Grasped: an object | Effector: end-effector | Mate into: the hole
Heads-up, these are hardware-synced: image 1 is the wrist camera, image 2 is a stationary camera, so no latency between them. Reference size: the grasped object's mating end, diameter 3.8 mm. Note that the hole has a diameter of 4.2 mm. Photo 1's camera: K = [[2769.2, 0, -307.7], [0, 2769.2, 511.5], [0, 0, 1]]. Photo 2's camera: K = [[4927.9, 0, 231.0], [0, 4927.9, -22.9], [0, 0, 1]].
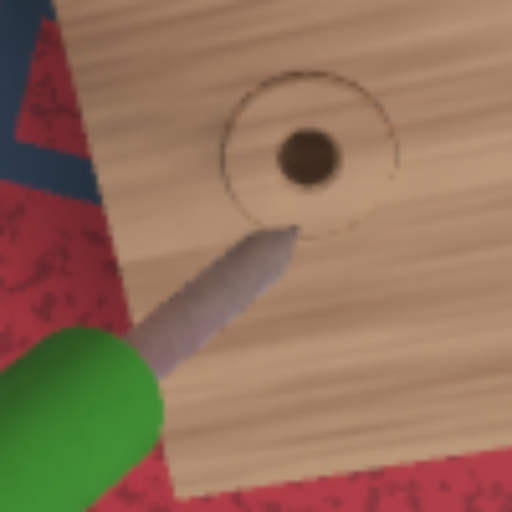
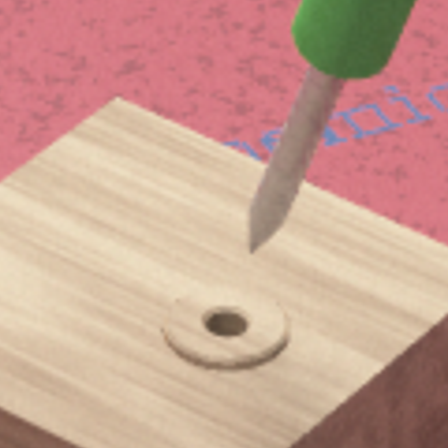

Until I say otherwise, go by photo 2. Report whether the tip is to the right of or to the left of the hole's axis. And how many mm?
2 mm right
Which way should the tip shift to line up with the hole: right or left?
left
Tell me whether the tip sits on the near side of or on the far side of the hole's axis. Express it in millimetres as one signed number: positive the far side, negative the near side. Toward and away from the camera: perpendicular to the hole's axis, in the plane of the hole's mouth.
2
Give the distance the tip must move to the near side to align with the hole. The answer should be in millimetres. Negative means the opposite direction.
2
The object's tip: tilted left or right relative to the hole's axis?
left
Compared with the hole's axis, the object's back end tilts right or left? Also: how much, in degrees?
14° right
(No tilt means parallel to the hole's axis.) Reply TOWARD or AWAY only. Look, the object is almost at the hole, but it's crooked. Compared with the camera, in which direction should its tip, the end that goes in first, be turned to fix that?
TOWARD
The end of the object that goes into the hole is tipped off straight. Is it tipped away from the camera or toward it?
away
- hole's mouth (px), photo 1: [306, 160]
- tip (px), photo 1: [296, 229]
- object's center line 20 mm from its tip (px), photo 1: [174, 331]
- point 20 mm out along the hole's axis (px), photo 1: [285, 252]
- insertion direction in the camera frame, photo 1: [0.26, -0.42, 0.87]
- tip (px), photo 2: [251, 251]
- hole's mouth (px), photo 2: [227, 321]
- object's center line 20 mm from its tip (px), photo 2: [307, 121]
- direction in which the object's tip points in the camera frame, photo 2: [-0.26, 0.66, 0.70]
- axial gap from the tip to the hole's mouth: 7 mm
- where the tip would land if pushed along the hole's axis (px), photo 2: [249, 311]
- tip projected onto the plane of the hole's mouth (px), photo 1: [303, 196]
